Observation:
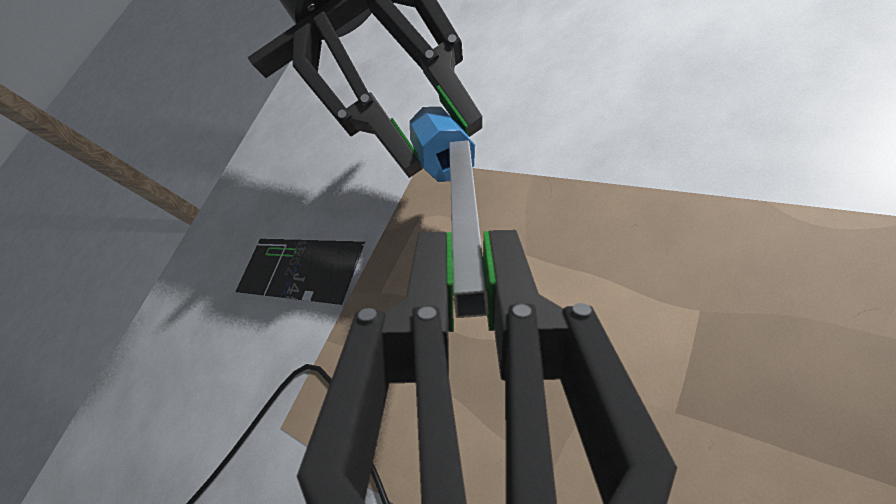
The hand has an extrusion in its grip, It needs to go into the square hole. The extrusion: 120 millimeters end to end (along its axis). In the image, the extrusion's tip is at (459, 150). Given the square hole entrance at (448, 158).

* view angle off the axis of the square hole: 20°
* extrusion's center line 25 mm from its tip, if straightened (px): (471, 166)
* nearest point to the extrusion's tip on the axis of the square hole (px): (449, 160)
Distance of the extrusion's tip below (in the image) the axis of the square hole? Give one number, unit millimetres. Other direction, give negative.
-5
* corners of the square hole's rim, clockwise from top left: (435, 153), (454, 145), (461, 163), (443, 171)
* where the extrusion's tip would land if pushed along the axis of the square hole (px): (458, 149)
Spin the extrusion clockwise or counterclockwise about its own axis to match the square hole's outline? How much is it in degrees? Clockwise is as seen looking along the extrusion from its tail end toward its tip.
15° counterclockwise
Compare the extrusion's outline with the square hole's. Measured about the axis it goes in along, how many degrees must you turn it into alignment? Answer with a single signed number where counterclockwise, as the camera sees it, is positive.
+15 degrees
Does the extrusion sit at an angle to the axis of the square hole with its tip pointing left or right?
right
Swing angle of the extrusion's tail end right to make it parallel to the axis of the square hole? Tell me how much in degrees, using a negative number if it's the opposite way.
10
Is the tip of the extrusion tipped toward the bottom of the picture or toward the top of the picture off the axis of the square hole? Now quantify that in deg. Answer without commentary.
6° up
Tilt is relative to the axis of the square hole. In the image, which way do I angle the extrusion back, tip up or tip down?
Tip down
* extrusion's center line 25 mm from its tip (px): (461, 171)
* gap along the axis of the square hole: 3 mm
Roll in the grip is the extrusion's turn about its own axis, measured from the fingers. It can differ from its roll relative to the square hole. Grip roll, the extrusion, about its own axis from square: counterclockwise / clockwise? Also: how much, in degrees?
4° counterclockwise
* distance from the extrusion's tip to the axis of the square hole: 7 mm
